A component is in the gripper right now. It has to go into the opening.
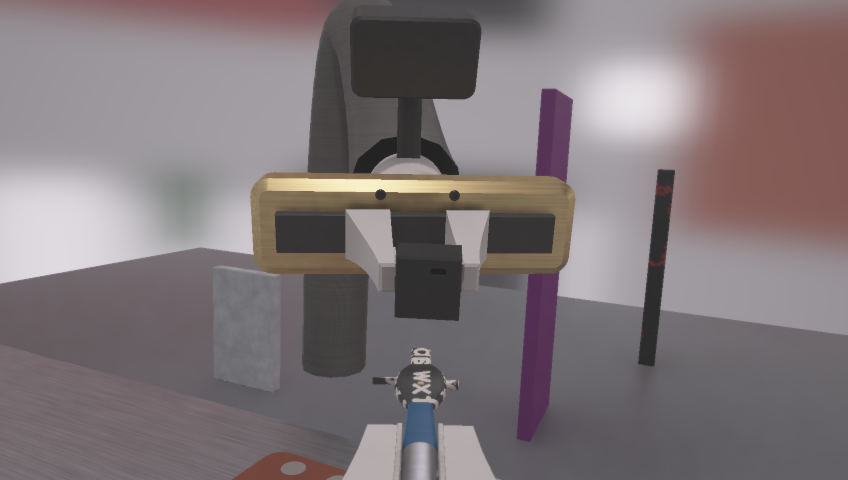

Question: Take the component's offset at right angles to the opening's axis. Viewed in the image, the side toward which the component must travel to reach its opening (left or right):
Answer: Right
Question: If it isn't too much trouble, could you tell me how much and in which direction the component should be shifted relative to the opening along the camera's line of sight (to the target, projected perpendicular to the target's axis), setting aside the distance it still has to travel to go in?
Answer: 4 mm toward the camera
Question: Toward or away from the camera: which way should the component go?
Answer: Toward the camera
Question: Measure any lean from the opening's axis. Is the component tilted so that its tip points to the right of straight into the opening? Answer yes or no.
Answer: no
